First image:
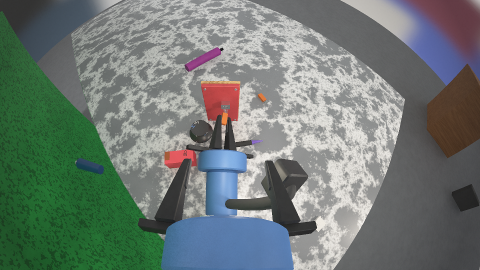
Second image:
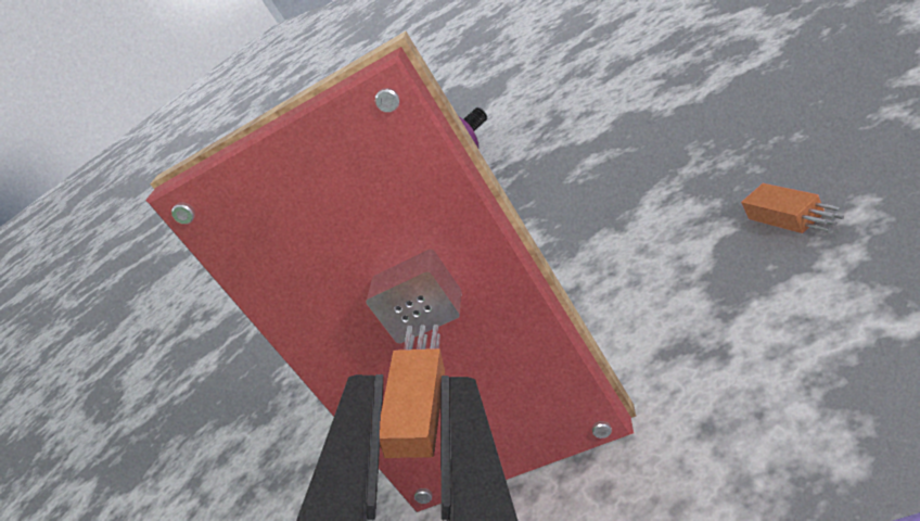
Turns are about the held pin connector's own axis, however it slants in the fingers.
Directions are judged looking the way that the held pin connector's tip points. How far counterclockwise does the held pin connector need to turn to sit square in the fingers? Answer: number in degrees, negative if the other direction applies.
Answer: -11
